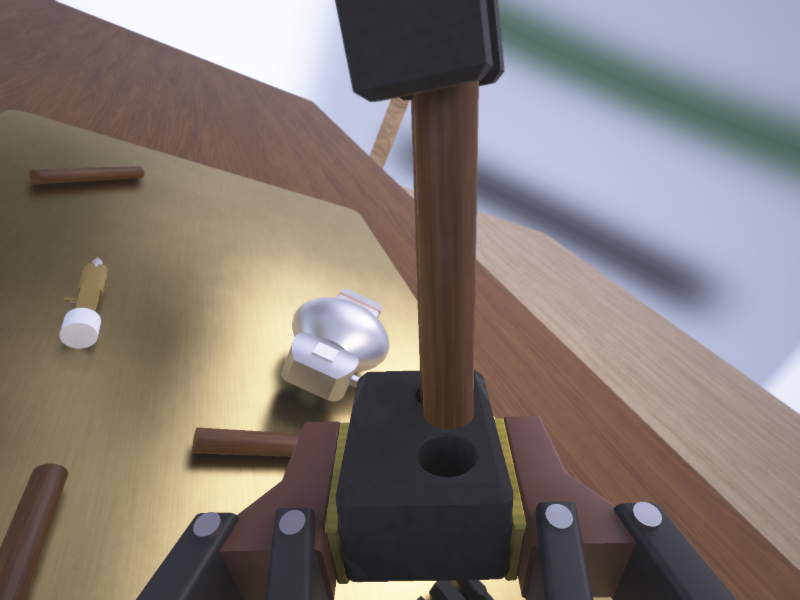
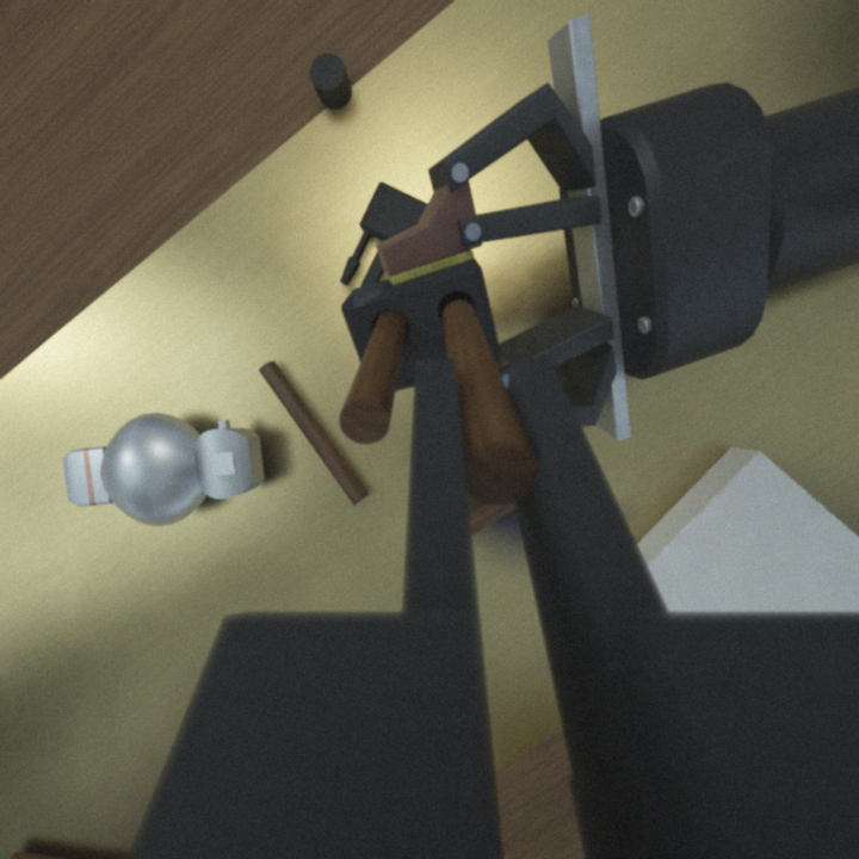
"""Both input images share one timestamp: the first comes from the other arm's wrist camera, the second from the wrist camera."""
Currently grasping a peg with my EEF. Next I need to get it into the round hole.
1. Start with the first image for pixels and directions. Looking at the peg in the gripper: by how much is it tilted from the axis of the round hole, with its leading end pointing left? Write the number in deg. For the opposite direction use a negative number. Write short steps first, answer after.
Leading end at (448, 413)
50 mm back along its center line: (446, 115)
If it were straight, that would be at (446, 115)
The difference has a component of 0.0 px right
At about 7.22 px/mm, that's 0.0 / 7.22 = 0.0 mm
Its tail end leans asin(0.0 / 50) = 0° that way
Answer: 0
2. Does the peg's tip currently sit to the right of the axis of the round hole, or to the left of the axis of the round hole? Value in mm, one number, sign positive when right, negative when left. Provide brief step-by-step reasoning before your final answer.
Leading end at (448, 413), round hole at (446, 454)
Gap along the axis ≈ 9.3 mm
Pushed straight in, it lands at (448, 454)
Its miss has a component of 2.3 px right
Scale that way ≈ 5.37 px/mm
Offset = 2.3 / 5.37 = 0.4 mm
Answer: 0.4
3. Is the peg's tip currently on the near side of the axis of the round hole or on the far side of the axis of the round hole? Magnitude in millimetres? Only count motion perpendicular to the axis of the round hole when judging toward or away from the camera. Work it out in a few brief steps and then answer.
The first image: leading end at (448, 413), round hole at (446, 454)
The second image: leading end at (458, 317), round hole at (456, 310)
Let g be the gap along the axis, d the offset away from the first image's camera, and s the offset to the right in the first image
s ≈ 0.4 mm
In the first image it looks 7.0 mm out along the axis: 0.76 g + 0.65 d = 7.0
In the second image it looks 0.1 mm across the axis (right is positive): -1.0 d + 0.05 s = 0.1
Solving: g = 9.3 mm, d = -0.1 mm
Answer: 0.1 mm to the near side
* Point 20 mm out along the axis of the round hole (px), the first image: (445, 360)
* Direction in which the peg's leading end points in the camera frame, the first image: [0.04, 0.92, 0.38]
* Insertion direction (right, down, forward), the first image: [0.04, 0.92, 0.38]
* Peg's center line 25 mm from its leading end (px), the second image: (465, 343)
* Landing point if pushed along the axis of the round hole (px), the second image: (457, 309)
